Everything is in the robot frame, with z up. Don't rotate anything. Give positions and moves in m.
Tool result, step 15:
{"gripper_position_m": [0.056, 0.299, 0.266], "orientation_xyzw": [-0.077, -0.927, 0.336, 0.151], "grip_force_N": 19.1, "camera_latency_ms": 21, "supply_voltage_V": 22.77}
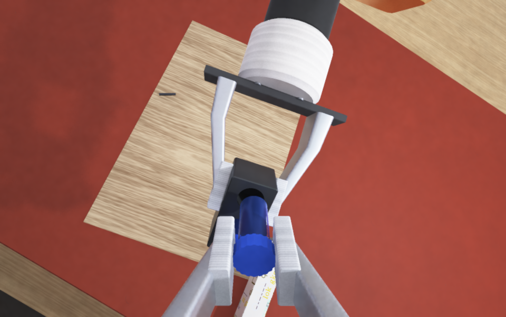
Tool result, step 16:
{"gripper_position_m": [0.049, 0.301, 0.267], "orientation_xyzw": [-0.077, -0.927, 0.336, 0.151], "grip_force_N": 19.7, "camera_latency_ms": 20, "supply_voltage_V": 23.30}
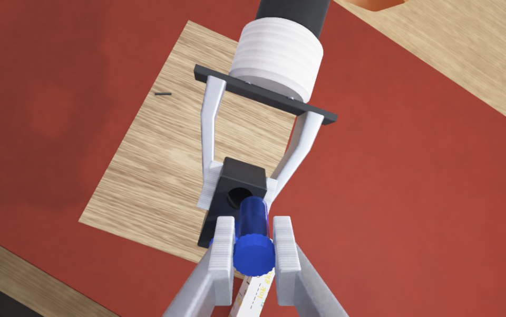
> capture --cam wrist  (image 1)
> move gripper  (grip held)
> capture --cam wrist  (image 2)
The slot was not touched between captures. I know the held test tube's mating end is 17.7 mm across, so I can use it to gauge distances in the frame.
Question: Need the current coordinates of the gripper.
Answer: [0.049, 0.301, 0.267]

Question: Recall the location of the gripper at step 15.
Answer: [0.056, 0.299, 0.266]
